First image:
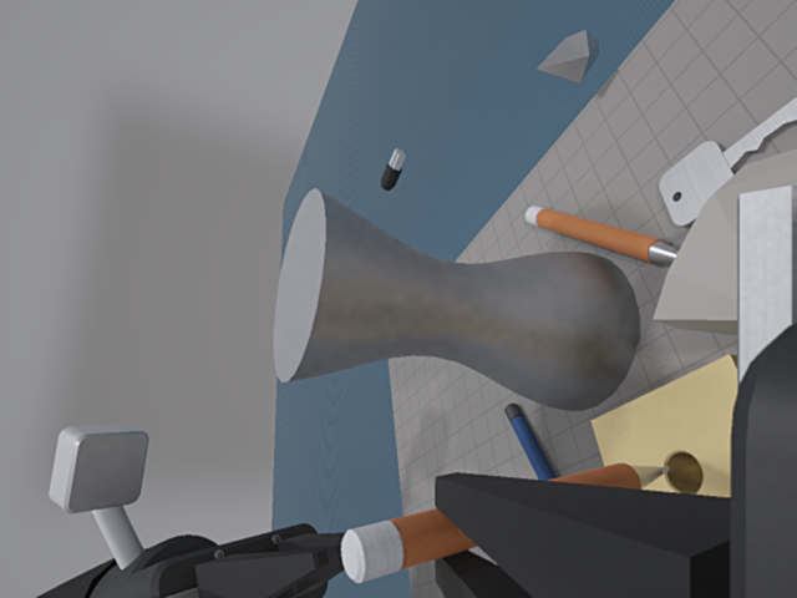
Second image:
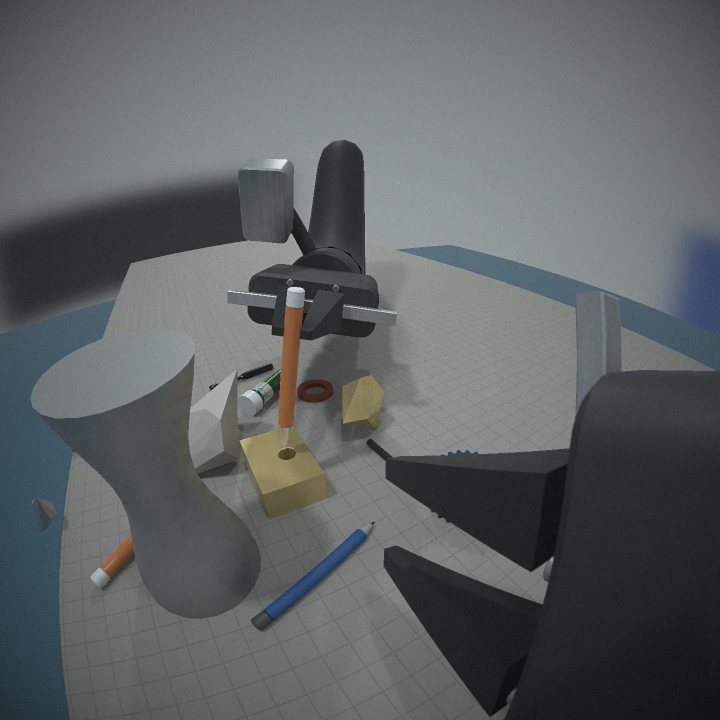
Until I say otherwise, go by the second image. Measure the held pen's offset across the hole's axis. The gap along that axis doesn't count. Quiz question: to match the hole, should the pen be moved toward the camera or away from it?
Away from it
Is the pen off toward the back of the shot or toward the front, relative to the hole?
Toward the front
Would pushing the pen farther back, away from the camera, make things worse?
No
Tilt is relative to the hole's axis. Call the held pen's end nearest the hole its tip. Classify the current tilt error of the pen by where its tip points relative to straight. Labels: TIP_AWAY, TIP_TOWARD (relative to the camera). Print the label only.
TIP_TOWARD
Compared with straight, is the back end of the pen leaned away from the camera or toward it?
Away from the camera
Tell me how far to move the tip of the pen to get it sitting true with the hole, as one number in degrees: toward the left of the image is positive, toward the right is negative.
-10°
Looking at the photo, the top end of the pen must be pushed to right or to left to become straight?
left
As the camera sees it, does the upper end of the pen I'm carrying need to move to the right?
No
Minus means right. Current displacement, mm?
1.1 mm
